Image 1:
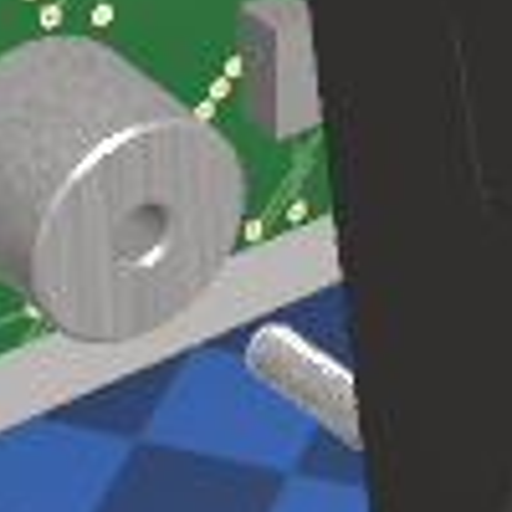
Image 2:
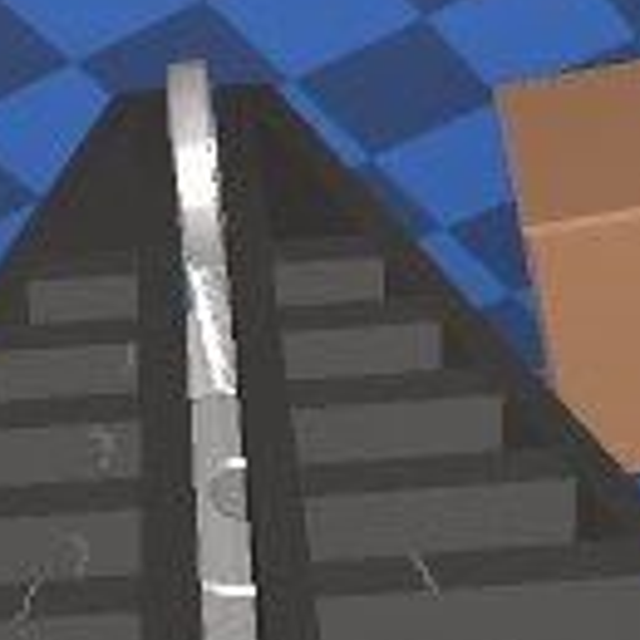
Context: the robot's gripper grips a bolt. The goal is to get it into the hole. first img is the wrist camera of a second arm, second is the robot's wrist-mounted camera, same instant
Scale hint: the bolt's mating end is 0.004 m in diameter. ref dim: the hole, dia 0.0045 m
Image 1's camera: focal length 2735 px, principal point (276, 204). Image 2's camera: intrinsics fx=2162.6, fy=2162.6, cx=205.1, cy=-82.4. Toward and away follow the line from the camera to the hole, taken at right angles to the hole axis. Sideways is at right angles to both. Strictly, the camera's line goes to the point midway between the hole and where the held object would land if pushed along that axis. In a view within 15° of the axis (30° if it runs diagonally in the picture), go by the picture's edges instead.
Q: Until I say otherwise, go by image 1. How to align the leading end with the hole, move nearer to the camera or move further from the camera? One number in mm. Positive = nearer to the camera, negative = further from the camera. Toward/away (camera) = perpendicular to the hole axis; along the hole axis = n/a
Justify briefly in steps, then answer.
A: Image 1: leading end at (265, 346), hole at (143, 235)
Image 2: leading end at (230, 371), hole at (240, 487)
Let g be the gap along the axis, d the offset away from image 1's camera, and s the offset downward in image 1
s ≈ 0.5 mm
In image 1 it looks 11.0 mm out along the axis: 0.72 g + 0.69 d = 11.0
In image 2 it looks -1.2 mm across the axis (right is positive): -0.68 d + 0.73 s = -1.2
Solving: g = 13.1 mm, d = 2.3 mm
=> 2.3
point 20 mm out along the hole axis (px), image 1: (314, 377)
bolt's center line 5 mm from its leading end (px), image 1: (316, 383)
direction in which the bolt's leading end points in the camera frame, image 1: [-0.67, -0.46, 0.58]
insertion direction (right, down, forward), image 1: [-0.59, -0.45, 0.67]
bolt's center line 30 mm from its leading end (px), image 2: (186, 97)
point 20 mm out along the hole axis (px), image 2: (247, 342)
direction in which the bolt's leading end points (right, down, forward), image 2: [0.10, 0.74, 0.66]
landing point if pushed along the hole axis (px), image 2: (227, 464)
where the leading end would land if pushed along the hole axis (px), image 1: (156, 254)

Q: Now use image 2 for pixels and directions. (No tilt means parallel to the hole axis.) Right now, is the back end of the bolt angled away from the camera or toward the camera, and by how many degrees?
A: Away from the camera, 3 degrees

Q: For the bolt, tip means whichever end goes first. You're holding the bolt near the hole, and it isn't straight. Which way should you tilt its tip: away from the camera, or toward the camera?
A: away
